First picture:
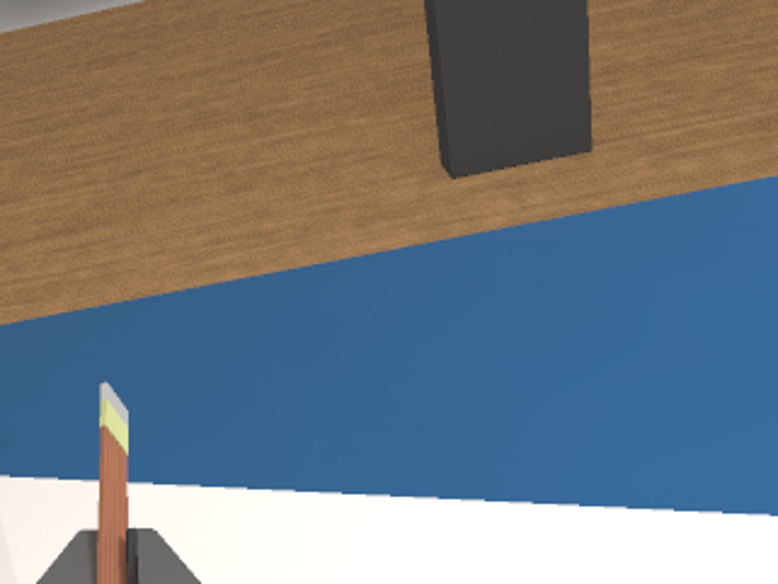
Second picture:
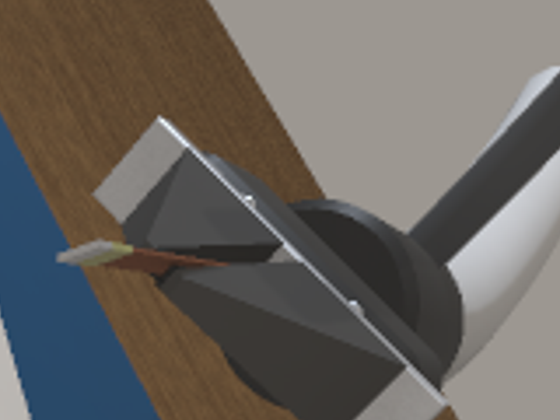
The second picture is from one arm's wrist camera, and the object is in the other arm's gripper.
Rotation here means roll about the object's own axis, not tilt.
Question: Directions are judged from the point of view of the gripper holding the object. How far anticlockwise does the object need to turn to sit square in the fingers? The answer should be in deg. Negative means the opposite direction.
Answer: -30
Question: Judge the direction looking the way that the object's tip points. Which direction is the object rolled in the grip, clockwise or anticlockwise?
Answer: anticlockwise
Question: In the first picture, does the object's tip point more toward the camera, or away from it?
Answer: away
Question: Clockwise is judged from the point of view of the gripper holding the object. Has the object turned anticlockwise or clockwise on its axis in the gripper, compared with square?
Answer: anticlockwise
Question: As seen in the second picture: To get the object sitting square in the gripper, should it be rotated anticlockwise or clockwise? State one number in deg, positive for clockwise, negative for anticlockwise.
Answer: -30
